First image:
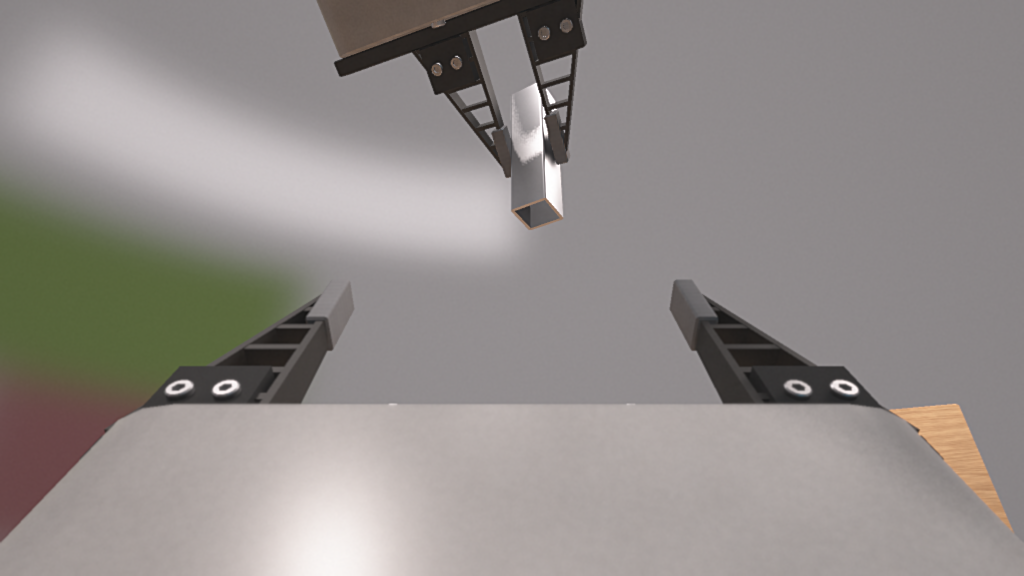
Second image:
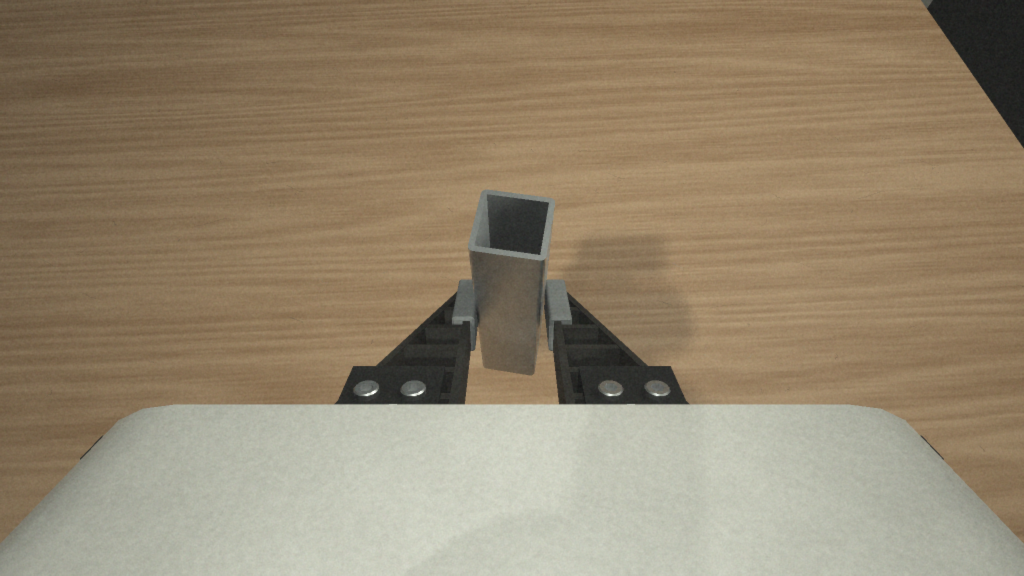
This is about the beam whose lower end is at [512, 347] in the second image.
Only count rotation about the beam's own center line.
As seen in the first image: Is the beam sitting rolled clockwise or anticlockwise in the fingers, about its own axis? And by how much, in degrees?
Anticlockwise, 10 degrees
